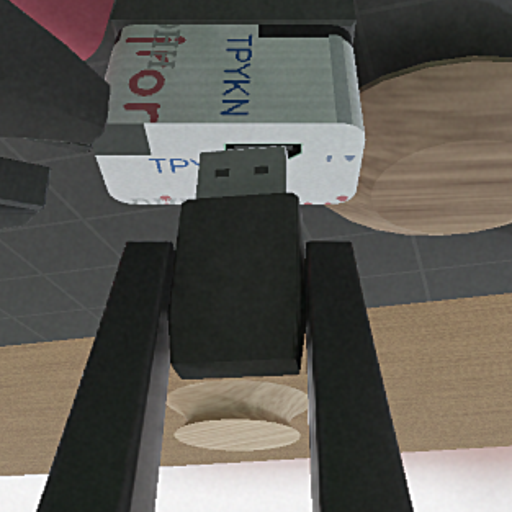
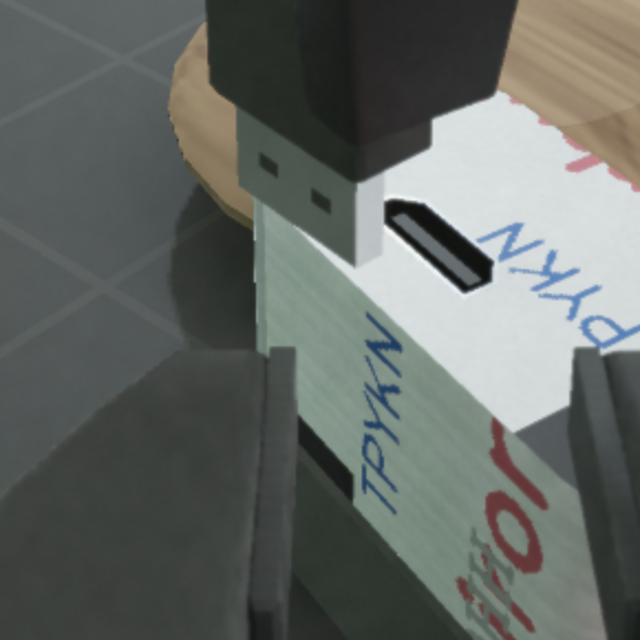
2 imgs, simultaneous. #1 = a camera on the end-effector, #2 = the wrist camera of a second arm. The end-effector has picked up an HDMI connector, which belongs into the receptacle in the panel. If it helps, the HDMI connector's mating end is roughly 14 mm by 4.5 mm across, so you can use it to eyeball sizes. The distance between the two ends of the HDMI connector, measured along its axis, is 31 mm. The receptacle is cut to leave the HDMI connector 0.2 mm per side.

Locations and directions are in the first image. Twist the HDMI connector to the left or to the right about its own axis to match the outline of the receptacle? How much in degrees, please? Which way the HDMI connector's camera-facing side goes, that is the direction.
7° right

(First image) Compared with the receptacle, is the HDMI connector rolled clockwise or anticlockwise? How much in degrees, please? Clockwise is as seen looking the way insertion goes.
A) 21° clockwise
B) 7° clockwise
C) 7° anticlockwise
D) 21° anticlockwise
C

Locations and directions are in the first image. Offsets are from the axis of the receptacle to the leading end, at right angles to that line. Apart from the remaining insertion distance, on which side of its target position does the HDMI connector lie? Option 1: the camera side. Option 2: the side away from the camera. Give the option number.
1

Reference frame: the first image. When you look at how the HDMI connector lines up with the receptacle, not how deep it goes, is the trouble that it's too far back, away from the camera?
No
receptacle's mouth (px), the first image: [263, 151]
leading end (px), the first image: [244, 155]
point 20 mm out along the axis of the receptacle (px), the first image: [261, 255]
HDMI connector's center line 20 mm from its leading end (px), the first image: [239, 281]
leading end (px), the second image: [317, 217]
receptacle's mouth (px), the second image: [435, 240]
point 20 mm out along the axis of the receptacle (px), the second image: [445, 39]
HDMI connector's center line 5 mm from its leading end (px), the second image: [317, 163]
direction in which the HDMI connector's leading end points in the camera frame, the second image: [-0.01, 0.85, 0.52]
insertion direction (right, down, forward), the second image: [-0.01, 0.85, 0.52]
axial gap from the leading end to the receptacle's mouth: 9.9 mm
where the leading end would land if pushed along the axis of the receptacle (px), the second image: [317, 316]
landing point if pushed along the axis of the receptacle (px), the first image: [246, 106]

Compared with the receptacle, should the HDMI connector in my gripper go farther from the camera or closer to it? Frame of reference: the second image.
It should go farther from the camera.

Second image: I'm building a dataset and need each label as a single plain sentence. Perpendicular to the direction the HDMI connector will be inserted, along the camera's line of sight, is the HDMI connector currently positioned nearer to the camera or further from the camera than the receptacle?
It is positioned nearer to the camera.
